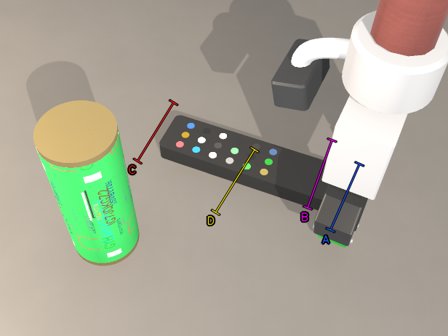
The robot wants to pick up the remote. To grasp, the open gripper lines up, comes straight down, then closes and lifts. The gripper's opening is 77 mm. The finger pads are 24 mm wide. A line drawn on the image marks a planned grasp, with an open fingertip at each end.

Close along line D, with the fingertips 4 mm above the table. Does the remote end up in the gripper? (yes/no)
no
